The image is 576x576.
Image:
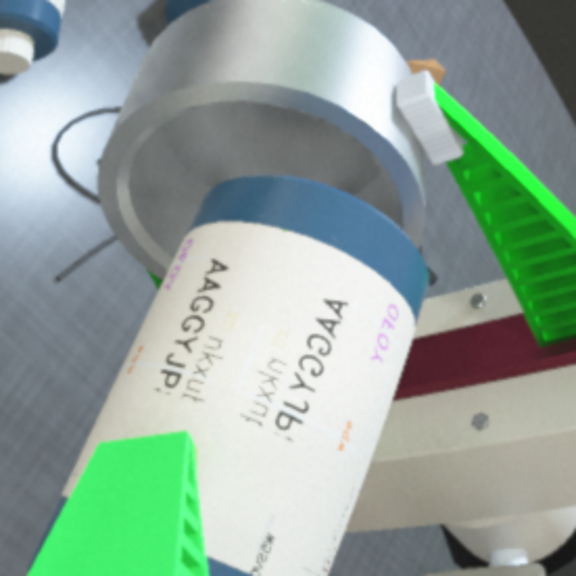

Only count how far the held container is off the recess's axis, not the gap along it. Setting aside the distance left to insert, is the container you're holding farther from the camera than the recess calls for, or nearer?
Nearer

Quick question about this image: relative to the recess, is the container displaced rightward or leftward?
It's displaced rightward.

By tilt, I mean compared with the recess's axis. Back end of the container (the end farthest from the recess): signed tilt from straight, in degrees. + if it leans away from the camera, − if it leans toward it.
14°

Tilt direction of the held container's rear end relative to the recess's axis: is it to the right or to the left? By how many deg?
left, 11°

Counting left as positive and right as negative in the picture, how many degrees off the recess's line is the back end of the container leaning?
11°
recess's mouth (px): x=257, y=216
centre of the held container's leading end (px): x=315, y=242
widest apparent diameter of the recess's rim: 269 px
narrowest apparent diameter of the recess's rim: 185 px
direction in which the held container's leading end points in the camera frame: [0.39, -0.85, 0.36]
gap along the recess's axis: 7 mm
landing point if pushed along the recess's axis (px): x=319, y=217
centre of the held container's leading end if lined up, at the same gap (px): x=252, y=240
